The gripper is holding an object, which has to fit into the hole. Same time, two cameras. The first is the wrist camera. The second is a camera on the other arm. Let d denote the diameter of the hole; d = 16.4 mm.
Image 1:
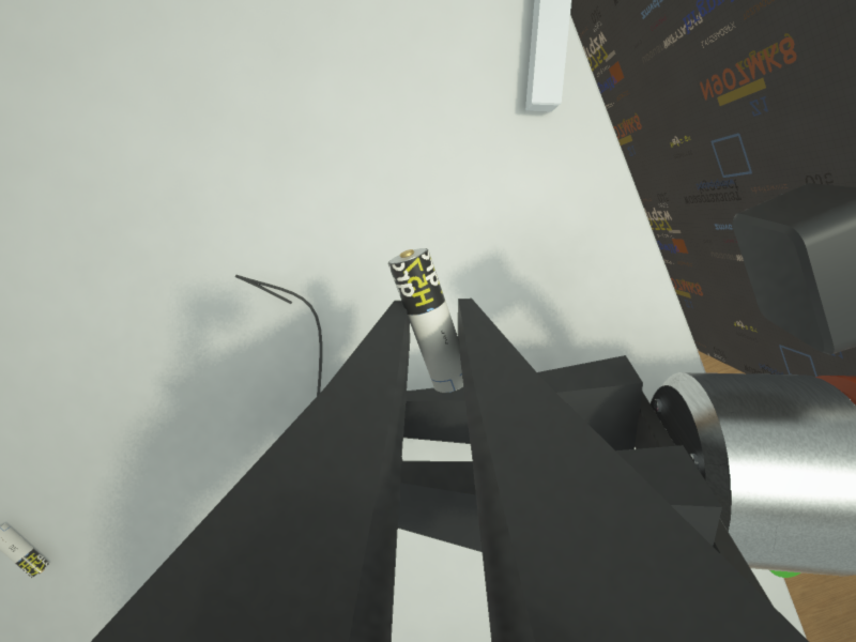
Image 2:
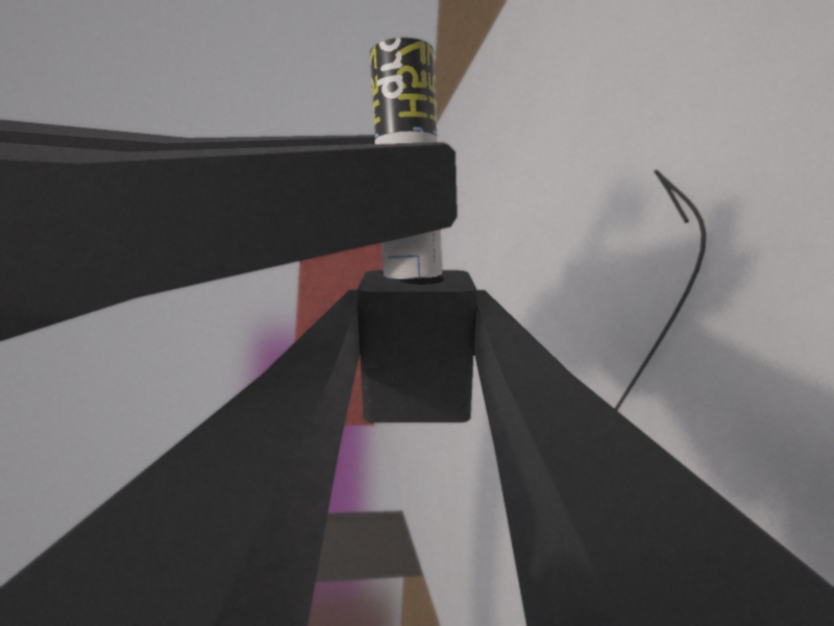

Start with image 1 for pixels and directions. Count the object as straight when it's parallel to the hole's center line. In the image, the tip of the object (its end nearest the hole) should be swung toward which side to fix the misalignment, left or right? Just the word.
left
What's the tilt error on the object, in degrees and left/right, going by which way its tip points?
9° right
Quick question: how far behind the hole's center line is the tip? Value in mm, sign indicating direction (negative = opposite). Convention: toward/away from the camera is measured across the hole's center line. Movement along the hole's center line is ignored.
-18.4
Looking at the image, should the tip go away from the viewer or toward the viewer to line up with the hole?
away
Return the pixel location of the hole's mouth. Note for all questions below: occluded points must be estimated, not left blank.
(338, 416)
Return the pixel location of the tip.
(452, 382)
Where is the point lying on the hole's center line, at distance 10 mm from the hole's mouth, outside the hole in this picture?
(332, 394)
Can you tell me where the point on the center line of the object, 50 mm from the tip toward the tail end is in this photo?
(407, 255)
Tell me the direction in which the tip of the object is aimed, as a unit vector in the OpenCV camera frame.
[0.32, 0.88, 0.34]
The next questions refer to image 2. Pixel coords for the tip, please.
(413, 275)
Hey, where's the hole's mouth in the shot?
(421, 278)
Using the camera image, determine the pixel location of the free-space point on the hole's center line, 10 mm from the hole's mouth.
(421, 250)
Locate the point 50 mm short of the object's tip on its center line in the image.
(401, 50)
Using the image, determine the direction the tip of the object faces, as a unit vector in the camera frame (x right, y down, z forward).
[0.05, 0.98, 0.17]
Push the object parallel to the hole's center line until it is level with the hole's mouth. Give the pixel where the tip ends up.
(413, 326)
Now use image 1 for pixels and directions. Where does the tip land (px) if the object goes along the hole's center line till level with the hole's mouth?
(457, 412)
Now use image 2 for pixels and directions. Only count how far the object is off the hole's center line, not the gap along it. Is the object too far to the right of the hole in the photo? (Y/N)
N
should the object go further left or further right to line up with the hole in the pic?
further right
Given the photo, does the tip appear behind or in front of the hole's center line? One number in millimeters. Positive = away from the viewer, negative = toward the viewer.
-49.2
